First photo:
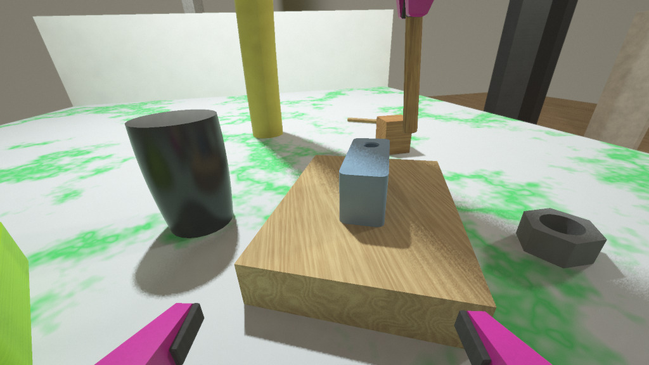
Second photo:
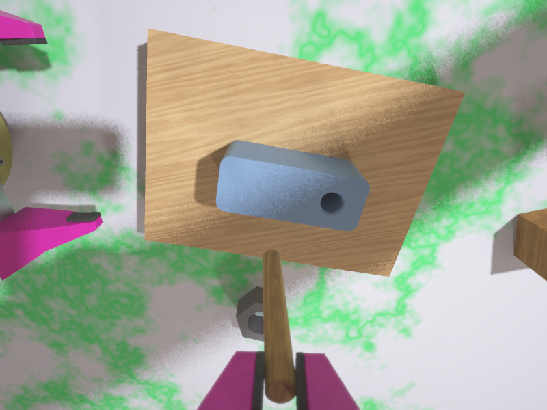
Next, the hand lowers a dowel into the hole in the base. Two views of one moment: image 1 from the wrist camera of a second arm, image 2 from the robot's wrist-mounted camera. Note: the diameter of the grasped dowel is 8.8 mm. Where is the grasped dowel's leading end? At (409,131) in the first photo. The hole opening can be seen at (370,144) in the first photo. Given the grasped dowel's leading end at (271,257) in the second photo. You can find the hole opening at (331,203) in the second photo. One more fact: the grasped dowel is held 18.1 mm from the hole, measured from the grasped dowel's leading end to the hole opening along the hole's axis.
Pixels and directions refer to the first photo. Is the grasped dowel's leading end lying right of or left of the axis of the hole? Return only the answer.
right
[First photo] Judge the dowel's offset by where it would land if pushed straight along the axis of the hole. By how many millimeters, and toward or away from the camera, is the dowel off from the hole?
26 mm toward the camera.
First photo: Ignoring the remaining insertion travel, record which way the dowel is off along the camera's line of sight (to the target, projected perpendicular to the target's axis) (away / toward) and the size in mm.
Toward, 26 mm
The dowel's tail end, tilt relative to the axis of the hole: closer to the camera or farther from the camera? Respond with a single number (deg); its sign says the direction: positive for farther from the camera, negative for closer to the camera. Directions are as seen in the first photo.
1.4
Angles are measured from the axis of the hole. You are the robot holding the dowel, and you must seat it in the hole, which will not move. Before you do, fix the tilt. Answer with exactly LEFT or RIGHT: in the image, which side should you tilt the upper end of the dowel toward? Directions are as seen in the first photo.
RIGHT
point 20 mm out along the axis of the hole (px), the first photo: (372,118)
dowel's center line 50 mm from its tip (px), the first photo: (413,43)
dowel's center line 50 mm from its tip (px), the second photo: (276,332)
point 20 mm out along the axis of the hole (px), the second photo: (339,221)
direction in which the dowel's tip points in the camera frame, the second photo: [-0.04, -0.35, 0.94]
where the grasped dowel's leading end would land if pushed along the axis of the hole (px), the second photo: (271,238)
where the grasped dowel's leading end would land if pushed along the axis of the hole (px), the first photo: (406,158)
